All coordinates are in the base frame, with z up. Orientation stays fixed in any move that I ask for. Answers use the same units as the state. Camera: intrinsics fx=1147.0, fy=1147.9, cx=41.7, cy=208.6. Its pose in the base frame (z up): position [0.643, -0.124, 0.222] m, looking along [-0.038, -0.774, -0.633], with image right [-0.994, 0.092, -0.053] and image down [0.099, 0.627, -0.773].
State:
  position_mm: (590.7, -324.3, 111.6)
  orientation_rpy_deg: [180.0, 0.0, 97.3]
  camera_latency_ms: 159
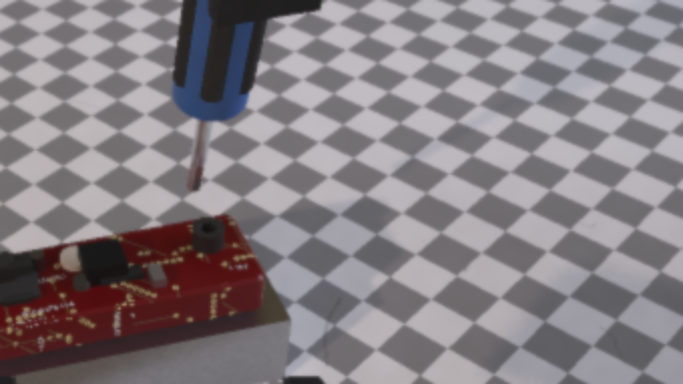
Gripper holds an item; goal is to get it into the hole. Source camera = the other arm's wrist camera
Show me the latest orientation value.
[180.0, 0.0, 97.3]
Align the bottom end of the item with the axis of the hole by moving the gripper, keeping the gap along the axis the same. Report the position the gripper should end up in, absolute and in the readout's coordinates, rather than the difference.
(587.8, -319.3, 111.6)
